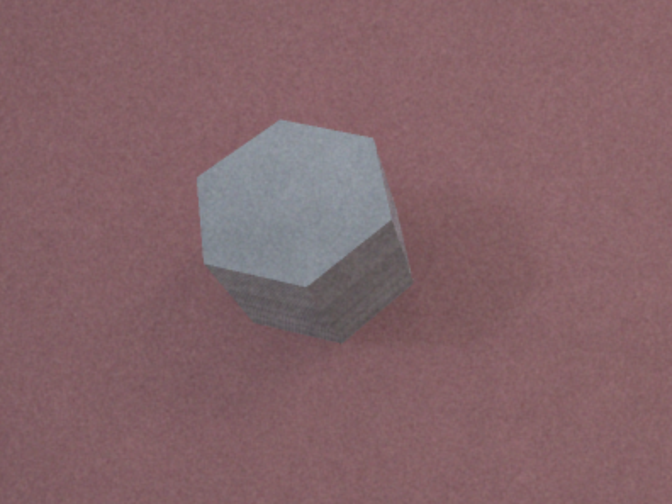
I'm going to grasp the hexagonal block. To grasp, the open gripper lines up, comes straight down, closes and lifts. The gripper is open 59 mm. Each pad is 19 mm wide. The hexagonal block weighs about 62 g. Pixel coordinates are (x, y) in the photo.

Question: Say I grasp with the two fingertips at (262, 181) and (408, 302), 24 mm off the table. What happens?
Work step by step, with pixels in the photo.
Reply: Way in: a finger hits the hexagonal block at (273, 140).
Answer: A finger hits the hexagonal block on the way in.
